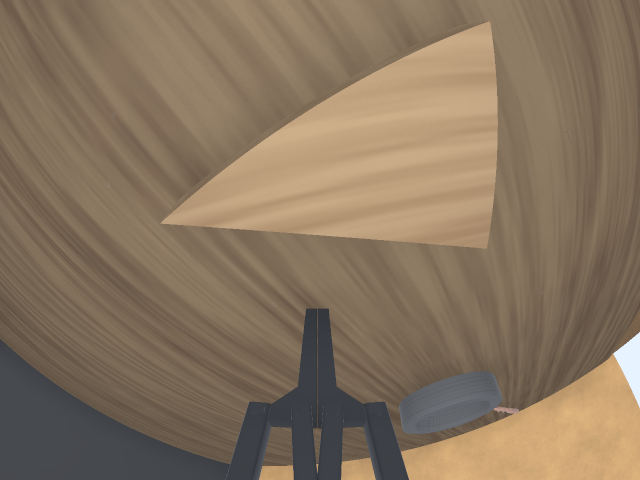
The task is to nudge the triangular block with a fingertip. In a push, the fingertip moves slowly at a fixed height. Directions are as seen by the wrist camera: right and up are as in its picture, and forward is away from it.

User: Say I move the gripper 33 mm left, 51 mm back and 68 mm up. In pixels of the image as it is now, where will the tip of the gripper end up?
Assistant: [204, 126]

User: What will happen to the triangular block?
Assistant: It slides, and turns clockwise by about 30° (seen from above).

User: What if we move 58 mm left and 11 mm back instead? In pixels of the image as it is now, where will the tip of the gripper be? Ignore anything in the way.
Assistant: [189, 314]
